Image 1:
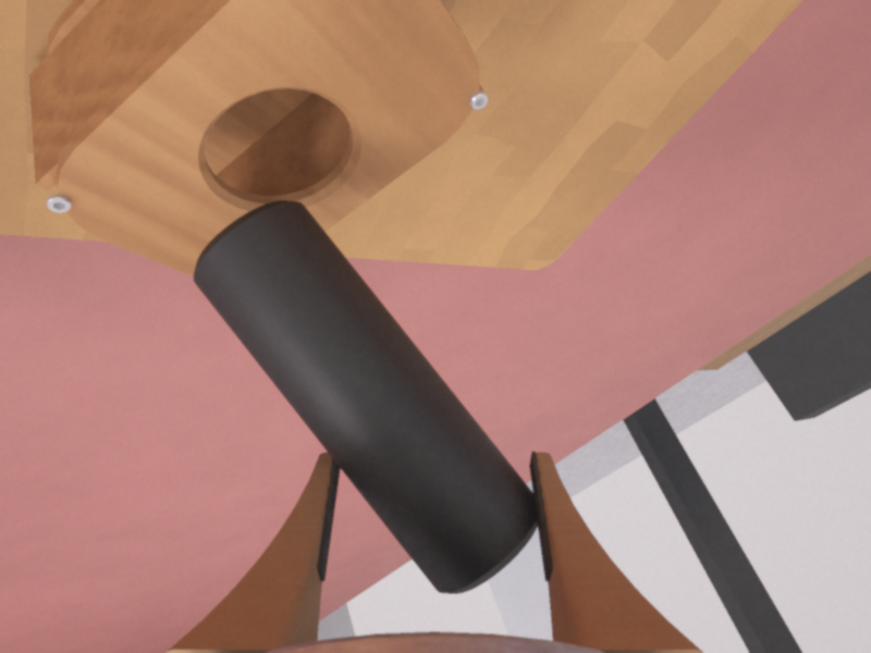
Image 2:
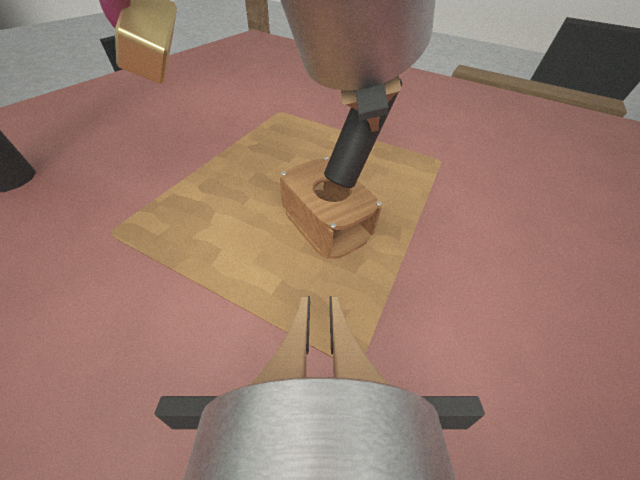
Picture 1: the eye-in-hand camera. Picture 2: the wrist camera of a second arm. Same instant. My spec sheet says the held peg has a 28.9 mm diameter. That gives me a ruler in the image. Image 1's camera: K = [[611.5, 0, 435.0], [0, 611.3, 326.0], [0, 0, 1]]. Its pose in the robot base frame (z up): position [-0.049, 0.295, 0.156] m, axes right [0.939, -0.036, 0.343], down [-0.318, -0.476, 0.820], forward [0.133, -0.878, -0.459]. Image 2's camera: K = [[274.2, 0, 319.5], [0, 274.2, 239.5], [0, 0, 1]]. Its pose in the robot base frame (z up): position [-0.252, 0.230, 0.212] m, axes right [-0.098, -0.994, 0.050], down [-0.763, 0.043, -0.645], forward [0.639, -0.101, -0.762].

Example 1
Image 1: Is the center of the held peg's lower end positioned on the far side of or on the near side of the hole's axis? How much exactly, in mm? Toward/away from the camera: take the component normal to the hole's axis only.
far side, 2.9 mm
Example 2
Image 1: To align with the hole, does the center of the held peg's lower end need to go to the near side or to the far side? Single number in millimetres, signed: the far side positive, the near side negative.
-2.9
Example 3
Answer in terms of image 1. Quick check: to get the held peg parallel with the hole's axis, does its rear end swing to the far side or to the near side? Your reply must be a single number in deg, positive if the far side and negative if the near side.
-22
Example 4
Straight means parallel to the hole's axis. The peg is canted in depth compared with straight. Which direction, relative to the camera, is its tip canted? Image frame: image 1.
Toward the camera
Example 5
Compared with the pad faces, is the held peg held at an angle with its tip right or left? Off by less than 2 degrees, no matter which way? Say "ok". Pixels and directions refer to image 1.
left
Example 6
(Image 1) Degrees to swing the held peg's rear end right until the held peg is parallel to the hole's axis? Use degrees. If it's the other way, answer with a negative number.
-21
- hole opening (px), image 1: [283, 156]
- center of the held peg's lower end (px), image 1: [245, 237]
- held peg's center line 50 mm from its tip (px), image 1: [387, 417]
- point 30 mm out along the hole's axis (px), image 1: [316, 255]
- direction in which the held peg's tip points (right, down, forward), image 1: [-0.62, -0.78, 0.03]
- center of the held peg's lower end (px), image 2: [338, 181]
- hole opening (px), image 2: [332, 188]
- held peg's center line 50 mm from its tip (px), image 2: [363, 123]
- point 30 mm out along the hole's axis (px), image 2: [335, 161]
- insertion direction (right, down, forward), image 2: [-0.05, 0.65, 0.76]
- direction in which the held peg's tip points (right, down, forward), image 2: [-0.38, 0.83, 0.41]
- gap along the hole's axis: 18.3 mm
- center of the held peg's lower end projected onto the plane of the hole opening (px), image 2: [336, 197]
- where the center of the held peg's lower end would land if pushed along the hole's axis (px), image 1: [230, 178]
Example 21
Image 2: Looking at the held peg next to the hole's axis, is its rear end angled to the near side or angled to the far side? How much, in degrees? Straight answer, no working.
far side, 25 degrees
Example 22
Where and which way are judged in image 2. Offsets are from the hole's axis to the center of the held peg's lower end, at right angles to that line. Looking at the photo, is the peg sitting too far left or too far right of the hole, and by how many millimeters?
Too far right, 4.6 mm
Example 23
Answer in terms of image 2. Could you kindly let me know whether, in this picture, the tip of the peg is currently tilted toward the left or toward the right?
The tip is tilted toward the left.
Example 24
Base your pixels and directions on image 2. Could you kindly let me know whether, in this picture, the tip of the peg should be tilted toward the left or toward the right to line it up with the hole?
The tip should be tilted toward the right.
